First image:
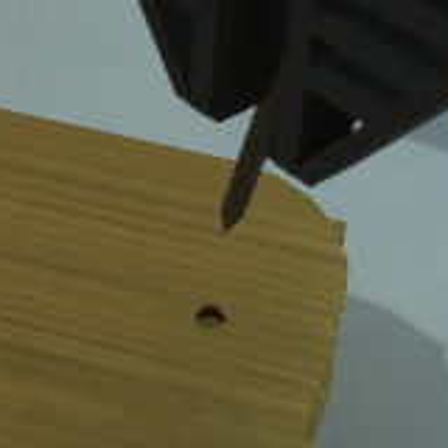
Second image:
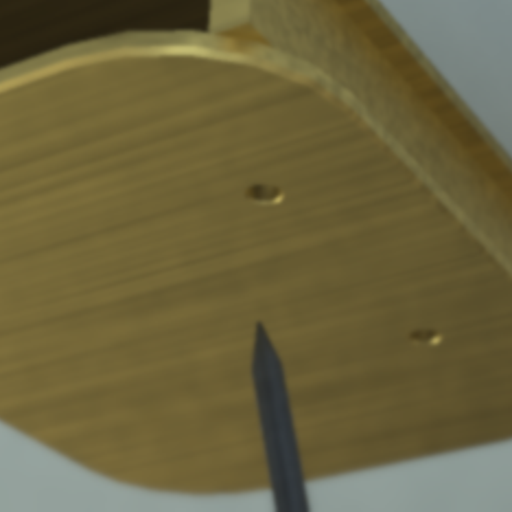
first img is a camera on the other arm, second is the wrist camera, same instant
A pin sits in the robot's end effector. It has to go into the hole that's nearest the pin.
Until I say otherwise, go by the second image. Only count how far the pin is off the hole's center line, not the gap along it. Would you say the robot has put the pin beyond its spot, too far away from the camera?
No

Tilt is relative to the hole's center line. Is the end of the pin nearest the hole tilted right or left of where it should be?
left
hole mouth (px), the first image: (210, 316)
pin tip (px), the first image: (225, 231)
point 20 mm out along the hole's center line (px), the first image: (224, 149)
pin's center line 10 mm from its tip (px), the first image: (251, 158)
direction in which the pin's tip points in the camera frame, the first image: [-0.08, 0.56, 0.83]
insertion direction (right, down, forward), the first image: [0.05, 0.68, 0.73]
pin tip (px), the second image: (258, 322)
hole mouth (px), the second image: (264, 194)
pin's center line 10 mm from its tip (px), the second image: (286, 473)
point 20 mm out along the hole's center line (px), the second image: (253, 481)
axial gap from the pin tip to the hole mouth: 10.1 mm
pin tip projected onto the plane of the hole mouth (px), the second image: (264, 187)
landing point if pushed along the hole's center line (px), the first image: (218, 311)

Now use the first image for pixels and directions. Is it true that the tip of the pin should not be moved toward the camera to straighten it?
No

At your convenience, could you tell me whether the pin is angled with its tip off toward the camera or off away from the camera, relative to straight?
Away
